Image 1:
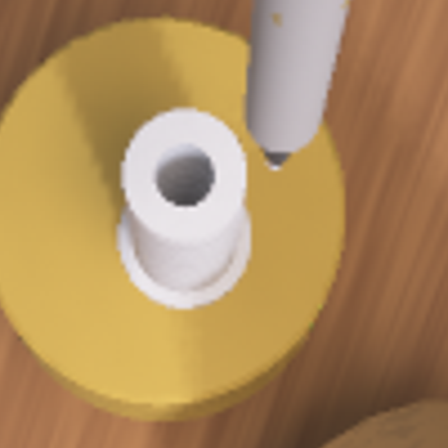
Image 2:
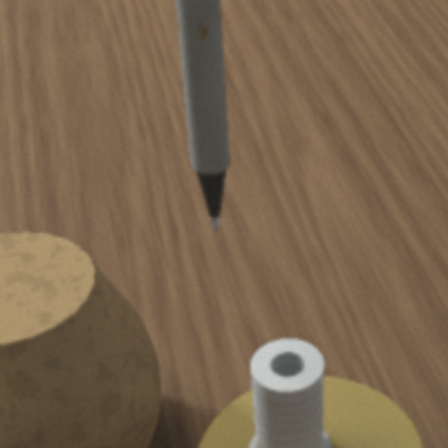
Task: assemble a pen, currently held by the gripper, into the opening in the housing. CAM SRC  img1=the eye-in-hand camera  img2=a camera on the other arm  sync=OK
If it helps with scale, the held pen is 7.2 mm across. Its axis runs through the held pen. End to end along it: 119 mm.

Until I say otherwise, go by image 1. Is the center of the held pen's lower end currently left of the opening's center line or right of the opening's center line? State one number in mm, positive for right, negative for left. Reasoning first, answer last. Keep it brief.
Bottom at (274, 167), opening at (184, 175)
Gap along the axis ≈ 34.9 mm
Pushed straight in, it lands at (256, 253)
Its miss has a component of 78.6 px right
Scale that way ≈ 7.73 px/mm
Offset = 78.6 / 7.73 = 10.2 mm
So: +10.2

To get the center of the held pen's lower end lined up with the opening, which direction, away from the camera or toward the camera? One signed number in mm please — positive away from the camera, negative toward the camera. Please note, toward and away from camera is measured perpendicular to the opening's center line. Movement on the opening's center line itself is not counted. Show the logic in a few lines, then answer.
Image 1: bottom at (274, 167), opening at (184, 175)
Image 2: bottom at (216, 231), opening at (287, 364)
Let g be the gap along the axis, d the offset away from image 1's camera, and s the offset to the right in image 1
s ≈ 10.2 mm
In image 1 it looks 0.7 mm out along the axis: 0.29 g + 0.95 d - 0.09 s = 0.7
In image 2 it looks 26.7 mm out along the axis: 0.7 g - 0.63 d - 0.33 s = 26.7
Solving: g = 34.9 mm, d = -8.9 mm
So: +8.9
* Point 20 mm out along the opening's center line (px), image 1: (184, 120)
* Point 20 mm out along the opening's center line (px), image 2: (285, 296)
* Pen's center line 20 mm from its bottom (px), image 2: (209, 144)
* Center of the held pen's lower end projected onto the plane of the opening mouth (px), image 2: (227, 357)
